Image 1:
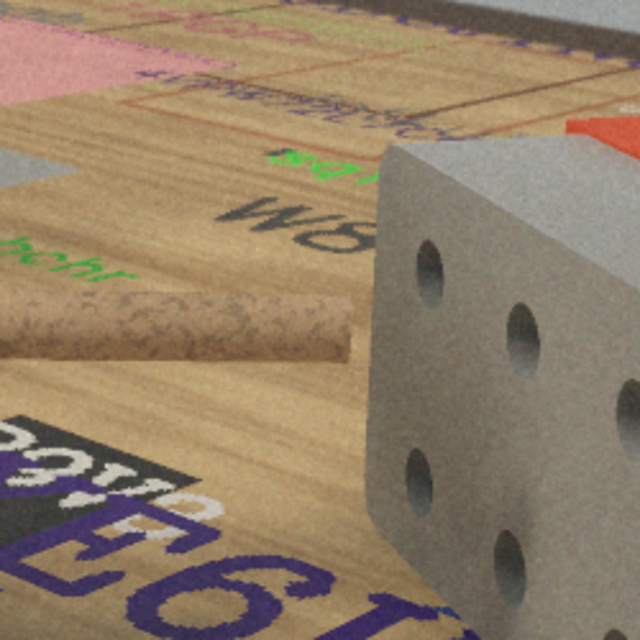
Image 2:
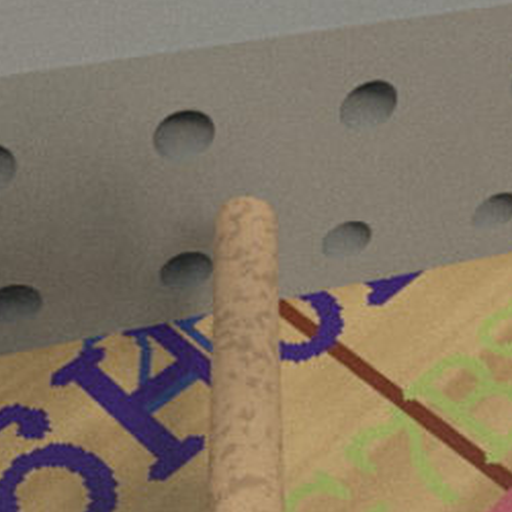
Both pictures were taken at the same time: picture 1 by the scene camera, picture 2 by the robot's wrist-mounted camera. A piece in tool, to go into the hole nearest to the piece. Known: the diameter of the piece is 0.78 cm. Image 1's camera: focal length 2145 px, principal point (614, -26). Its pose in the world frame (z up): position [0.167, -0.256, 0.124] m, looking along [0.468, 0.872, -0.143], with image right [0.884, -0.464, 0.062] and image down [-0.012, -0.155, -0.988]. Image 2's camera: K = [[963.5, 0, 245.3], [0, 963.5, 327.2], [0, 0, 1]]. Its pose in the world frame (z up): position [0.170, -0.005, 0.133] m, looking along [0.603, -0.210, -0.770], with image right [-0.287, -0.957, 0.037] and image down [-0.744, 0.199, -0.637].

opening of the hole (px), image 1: (522, 341)
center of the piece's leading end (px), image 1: (348, 328)
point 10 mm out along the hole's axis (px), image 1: (446, 349)
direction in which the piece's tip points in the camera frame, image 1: [0.98, 0.05, 0.20]
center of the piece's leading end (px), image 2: (245, 219)
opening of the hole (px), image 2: (184, 136)
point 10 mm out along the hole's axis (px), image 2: (201, 180)
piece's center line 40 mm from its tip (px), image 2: (245, 490)
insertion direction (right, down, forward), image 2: [-0.29, -0.74, 0.60]
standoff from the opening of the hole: 2.34 cm
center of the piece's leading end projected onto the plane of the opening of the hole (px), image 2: (198, 108)
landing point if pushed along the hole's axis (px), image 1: (532, 311)
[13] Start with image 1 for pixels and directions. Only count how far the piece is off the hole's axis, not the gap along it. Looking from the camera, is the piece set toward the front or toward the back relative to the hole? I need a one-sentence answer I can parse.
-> It is set toward the front.
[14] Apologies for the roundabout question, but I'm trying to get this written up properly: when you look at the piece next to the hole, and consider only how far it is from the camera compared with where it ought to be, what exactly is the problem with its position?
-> It's too close to the camera
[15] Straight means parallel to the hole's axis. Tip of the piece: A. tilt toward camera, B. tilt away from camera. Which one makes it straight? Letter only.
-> B
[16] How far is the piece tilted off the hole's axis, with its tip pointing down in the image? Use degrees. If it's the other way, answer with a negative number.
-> 6
